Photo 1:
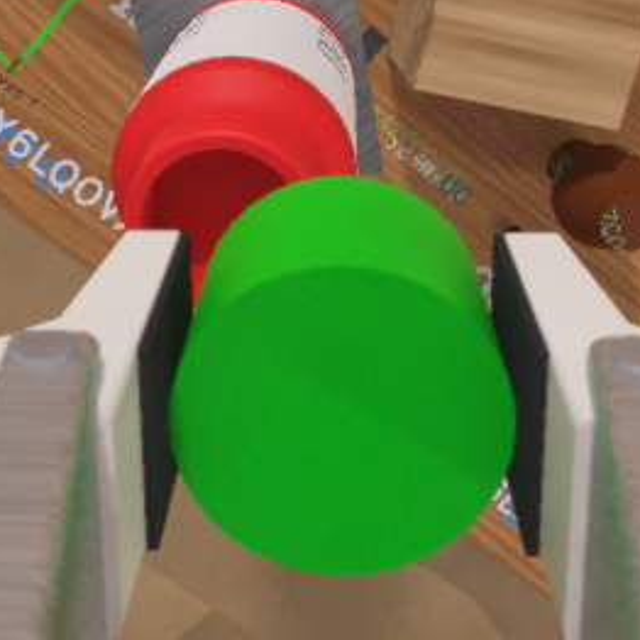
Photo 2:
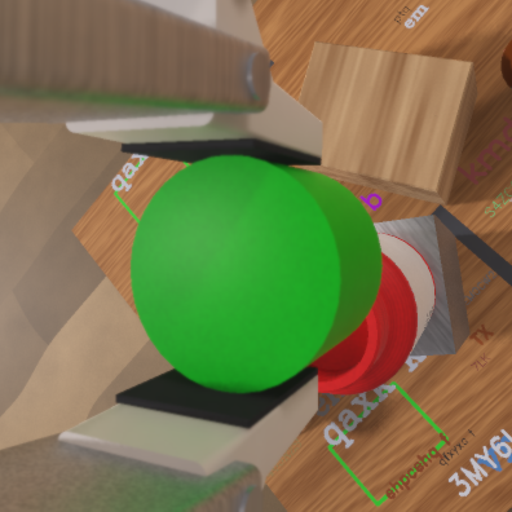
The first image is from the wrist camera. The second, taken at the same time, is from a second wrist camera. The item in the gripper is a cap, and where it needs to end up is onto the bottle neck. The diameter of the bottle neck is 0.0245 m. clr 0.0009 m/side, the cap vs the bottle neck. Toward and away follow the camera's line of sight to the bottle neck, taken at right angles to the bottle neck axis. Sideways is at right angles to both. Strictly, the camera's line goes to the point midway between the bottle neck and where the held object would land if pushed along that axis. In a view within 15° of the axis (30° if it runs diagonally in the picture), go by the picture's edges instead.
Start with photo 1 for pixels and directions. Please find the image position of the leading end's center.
(341, 307)
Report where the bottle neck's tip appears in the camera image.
(221, 225)
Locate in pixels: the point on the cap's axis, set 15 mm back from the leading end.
(341, 381)
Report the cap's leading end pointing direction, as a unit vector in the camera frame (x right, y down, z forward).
[0.03, -0.23, 0.97]
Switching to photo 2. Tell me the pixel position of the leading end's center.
(291, 260)
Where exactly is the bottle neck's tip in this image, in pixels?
(316, 329)
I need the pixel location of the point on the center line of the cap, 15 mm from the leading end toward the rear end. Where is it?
(251, 268)
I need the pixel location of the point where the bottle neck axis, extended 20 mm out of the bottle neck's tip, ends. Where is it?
(280, 353)
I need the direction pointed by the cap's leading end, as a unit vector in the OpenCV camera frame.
[0.41, 0.02, 0.91]
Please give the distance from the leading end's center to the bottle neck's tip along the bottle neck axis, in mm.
18
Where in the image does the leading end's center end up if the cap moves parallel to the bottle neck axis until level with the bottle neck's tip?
(322, 253)
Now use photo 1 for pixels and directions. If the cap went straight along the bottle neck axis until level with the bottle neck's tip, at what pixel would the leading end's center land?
(341, 234)
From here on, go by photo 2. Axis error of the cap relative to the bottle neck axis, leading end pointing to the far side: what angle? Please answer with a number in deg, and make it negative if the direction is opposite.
-2
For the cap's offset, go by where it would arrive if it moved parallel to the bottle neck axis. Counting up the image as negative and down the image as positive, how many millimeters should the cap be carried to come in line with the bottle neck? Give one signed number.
+13 mm
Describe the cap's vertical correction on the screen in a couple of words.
Move it down
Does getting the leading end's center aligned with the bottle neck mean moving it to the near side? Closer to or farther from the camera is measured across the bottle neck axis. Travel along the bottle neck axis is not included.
no
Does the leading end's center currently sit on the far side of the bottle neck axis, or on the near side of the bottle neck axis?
near side
